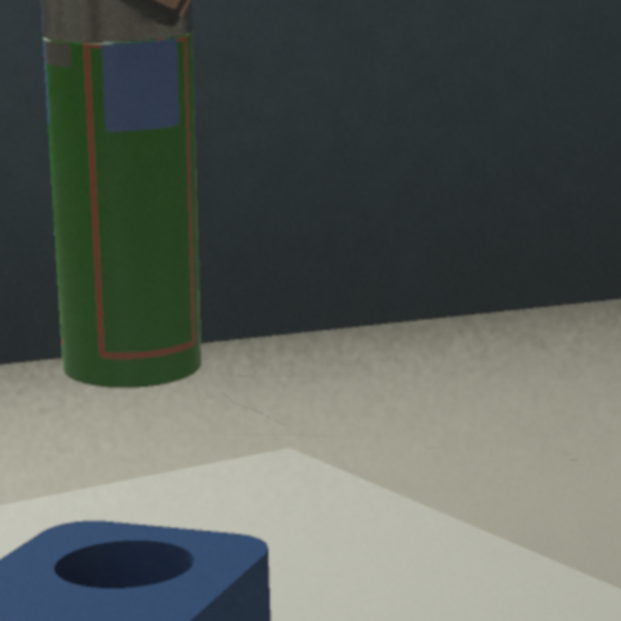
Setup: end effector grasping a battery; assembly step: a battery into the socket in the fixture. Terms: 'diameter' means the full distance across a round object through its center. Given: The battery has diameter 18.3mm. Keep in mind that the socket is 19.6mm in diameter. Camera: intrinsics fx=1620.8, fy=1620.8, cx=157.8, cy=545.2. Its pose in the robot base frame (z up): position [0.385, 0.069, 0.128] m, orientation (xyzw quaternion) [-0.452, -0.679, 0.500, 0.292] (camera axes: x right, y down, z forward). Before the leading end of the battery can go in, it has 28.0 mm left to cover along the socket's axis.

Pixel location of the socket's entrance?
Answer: (124,563)

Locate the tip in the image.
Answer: (132,368)

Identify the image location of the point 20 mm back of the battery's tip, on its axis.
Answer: (125,218)

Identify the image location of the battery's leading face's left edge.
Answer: (63,372)

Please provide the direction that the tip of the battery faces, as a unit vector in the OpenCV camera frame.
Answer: [0.04, 0.92, 0.40]

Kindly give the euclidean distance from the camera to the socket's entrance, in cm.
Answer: 22.6 cm

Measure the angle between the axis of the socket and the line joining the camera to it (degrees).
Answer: 70

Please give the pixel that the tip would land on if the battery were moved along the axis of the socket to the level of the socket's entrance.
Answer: (144,567)

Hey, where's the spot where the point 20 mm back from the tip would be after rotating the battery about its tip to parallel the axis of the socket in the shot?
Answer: (122,216)

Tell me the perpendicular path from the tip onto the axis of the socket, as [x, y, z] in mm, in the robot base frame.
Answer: [-0.7, -3.5, 0.0]

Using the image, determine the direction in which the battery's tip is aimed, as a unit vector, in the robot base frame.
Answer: [-0.05, -0.05, -1.00]

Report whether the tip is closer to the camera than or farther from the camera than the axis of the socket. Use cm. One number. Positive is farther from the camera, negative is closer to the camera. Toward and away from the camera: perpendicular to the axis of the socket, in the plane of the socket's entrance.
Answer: -0.2

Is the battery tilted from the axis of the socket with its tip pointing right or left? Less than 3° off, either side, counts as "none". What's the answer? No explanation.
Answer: none

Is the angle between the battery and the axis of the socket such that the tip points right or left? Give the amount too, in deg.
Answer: 1° left

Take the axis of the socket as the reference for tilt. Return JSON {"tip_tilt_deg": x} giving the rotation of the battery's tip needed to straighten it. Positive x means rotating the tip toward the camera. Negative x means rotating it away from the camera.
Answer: {"tip_tilt_deg": 4}

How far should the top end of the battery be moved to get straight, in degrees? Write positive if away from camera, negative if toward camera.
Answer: +4°

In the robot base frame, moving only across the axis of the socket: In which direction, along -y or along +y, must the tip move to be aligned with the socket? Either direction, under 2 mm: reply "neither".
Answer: -y

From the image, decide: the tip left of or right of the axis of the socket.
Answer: right

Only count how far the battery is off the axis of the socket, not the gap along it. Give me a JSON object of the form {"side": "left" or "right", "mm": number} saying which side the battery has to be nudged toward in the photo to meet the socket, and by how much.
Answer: {"side": "left", "mm": 3}

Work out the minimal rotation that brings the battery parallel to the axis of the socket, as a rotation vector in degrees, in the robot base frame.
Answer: [3, -3, 0]
